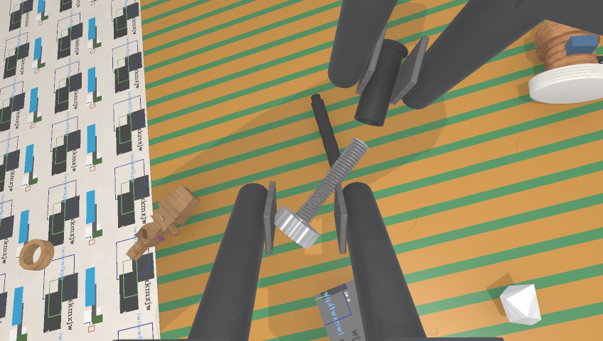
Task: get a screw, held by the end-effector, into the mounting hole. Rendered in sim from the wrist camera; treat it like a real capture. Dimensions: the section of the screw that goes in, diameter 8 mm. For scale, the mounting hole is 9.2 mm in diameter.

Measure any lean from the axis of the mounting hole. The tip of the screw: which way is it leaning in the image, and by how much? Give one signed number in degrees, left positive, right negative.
-21°

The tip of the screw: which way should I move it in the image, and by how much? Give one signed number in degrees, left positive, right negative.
21°
